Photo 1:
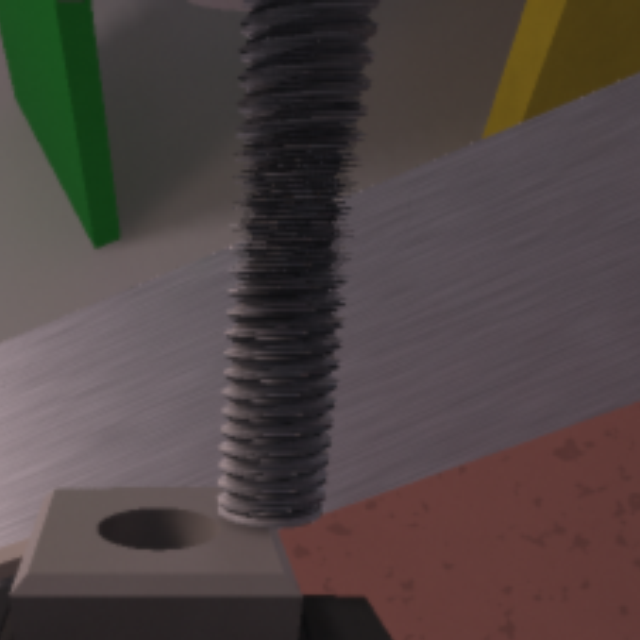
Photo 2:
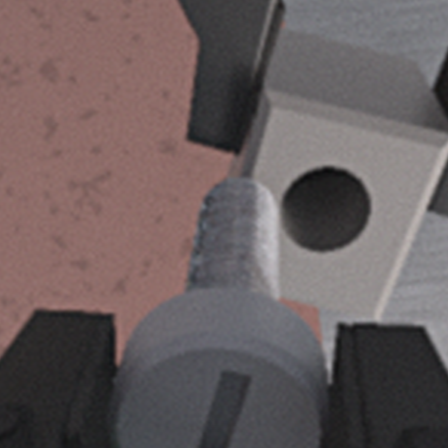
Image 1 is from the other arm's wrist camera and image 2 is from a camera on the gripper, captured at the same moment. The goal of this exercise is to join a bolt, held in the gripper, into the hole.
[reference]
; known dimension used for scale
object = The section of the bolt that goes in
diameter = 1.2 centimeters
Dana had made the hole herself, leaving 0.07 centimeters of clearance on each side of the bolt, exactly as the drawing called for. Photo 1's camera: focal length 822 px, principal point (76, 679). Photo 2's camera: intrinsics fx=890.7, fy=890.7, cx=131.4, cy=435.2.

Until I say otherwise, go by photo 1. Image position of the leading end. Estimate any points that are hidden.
(269, 513)
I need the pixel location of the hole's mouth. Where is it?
(158, 527)
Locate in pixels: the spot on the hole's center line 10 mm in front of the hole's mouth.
(159, 435)
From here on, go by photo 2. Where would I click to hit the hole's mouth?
(324, 210)
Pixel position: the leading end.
(238, 213)
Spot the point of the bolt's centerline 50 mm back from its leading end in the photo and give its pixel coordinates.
(220, 398)
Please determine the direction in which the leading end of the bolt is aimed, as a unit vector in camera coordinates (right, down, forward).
[0.13, -0.59, 0.79]
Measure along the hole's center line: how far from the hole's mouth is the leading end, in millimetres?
0.4 mm
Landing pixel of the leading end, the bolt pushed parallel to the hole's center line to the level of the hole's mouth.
(238, 212)
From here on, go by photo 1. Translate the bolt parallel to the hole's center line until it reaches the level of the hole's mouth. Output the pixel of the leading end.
(268, 516)
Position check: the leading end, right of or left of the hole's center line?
Right
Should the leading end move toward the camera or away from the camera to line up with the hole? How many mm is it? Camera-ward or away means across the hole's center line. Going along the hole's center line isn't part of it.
Toward, 4.5 mm
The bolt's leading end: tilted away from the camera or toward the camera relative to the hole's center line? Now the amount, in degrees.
Toward, 1°
